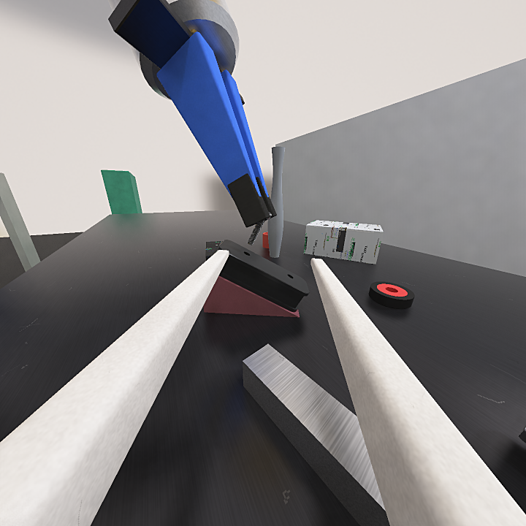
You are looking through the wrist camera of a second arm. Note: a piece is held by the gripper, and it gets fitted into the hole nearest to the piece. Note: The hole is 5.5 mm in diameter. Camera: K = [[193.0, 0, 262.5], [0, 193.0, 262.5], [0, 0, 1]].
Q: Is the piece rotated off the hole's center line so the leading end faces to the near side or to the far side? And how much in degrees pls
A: Can't tell exactly from this view: somewhere between 6 degrees to the near side and 24 degrees to the far side. A closer look or another angle would help.

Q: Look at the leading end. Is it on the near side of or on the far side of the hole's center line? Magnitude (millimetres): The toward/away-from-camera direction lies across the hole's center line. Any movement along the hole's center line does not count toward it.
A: Unclear from this view: probably between 7.0 mm to the near side and 3.0 mm to the far side. I'd look again from closer, or from another side.
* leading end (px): [249, 243]
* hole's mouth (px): [246, 253]
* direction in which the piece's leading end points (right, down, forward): [-0.45, 0.80, 0.39]
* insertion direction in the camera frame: [-0.47, 0.82, 0.34]
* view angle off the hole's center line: 70 degrees
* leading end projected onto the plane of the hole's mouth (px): [244, 253]
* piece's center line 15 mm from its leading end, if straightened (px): [259, 226]
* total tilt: 3 degrees
